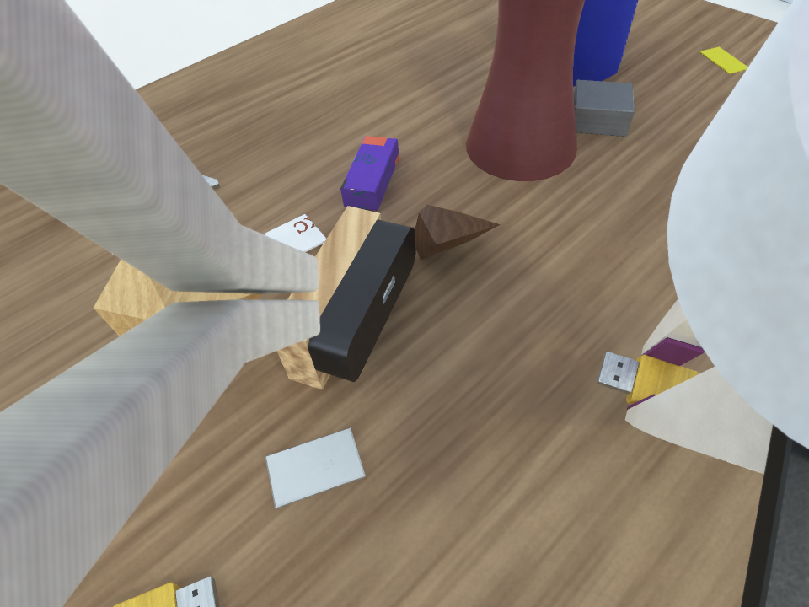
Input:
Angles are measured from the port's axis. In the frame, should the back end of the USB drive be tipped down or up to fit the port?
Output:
up

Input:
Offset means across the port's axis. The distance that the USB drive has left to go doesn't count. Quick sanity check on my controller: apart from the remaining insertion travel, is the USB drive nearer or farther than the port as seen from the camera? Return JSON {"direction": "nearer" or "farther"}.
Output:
{"direction": "nearer"}

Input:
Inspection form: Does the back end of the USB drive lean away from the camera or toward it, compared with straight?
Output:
The back end leans 5° away from the camera.

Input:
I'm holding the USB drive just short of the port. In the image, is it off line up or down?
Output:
down

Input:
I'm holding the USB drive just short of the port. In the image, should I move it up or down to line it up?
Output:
up
